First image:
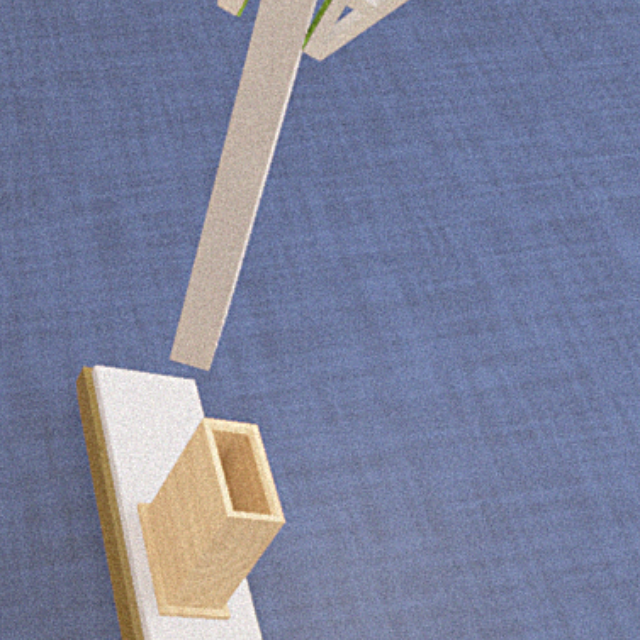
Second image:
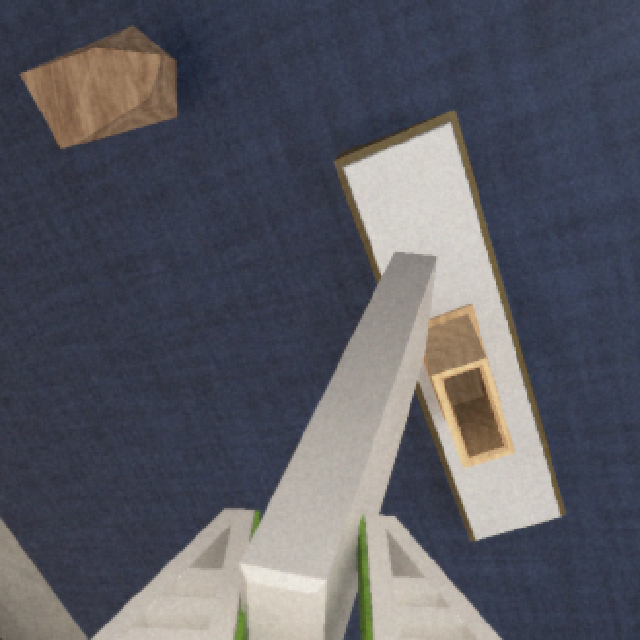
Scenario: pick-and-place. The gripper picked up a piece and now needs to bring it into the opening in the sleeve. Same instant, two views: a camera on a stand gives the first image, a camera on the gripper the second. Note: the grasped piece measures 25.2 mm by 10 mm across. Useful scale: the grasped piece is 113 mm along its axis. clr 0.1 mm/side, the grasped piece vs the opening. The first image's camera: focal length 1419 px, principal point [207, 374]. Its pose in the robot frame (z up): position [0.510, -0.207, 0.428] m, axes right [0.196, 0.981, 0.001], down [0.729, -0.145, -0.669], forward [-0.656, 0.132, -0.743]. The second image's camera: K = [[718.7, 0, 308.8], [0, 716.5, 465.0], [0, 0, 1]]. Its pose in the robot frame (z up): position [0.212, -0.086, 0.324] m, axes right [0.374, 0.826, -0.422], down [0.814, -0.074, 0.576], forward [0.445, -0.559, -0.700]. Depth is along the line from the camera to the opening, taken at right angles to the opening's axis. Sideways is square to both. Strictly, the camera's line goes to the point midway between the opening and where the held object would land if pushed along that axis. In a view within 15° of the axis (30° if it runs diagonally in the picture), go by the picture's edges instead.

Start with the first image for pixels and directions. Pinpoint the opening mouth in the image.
[242, 468]

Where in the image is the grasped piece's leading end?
[199, 335]

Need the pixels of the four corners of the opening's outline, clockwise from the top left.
[213, 426], [250, 431], [273, 512], [234, 508]

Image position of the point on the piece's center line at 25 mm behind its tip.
[219, 262]

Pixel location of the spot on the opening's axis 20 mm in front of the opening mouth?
[278, 414]

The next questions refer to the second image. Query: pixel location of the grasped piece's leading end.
[410, 303]

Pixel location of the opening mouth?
[474, 415]

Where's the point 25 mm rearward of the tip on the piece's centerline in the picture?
[394, 346]

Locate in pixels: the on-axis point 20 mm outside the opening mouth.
[486, 450]

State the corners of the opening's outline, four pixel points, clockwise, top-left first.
[442, 381], [480, 368], [504, 448], [469, 459]

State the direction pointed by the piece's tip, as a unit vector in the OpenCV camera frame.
[0.25, -0.55, 0.79]

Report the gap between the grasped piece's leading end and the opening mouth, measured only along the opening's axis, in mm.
6.3

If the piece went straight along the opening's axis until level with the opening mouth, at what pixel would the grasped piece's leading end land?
[409, 295]

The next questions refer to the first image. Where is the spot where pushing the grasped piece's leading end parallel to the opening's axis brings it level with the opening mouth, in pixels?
[189, 351]

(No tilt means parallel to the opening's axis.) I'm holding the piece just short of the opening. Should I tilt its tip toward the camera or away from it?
Toward the camera.

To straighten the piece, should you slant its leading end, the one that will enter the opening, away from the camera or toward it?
toward

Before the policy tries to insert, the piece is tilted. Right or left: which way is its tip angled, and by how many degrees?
Right, 10 degrees

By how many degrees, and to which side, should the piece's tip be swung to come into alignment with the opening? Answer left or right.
10 degrees, left

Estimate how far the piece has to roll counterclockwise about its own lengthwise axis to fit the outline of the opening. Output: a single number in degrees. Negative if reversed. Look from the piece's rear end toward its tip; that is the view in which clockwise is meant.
+24

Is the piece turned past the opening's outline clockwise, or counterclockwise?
clockwise

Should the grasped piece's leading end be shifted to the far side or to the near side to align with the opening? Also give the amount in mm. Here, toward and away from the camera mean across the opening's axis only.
28.1 mm to the near side

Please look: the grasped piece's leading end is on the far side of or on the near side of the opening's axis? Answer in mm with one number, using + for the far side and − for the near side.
+28.1

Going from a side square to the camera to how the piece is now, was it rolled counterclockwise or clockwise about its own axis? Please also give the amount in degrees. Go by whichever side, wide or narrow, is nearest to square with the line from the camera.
2° clockwise
